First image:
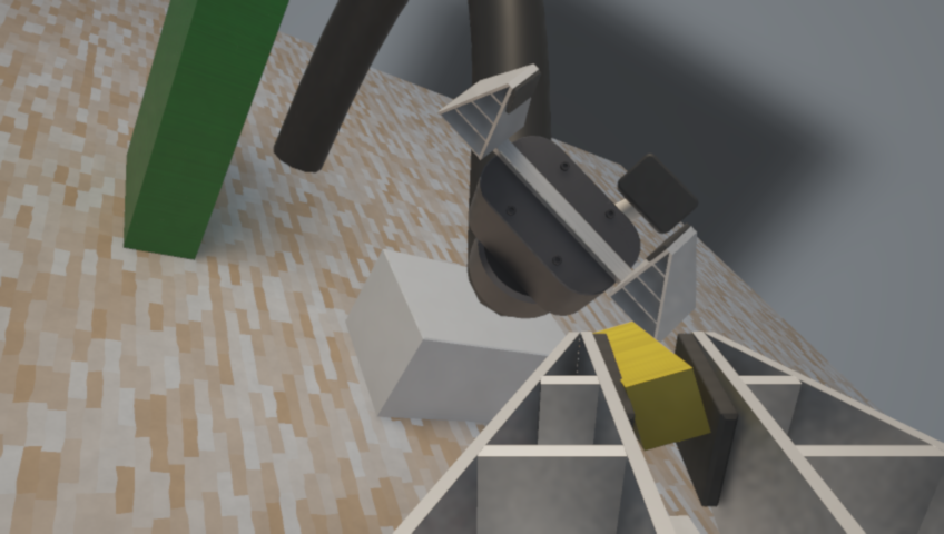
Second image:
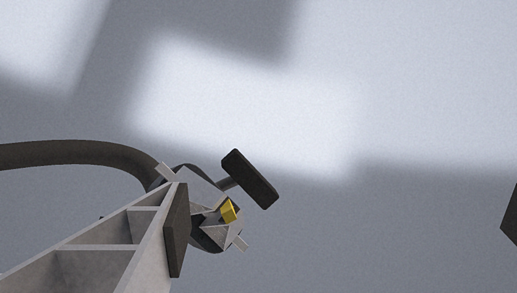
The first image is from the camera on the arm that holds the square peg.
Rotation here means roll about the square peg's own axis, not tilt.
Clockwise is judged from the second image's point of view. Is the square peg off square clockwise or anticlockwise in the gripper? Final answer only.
clockwise

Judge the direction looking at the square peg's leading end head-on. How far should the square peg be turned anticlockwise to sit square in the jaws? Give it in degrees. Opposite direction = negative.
+17

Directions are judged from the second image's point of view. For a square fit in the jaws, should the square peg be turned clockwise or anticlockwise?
anticlockwise

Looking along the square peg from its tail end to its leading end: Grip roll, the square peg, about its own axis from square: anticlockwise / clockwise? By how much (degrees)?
anticlockwise, 17 deg
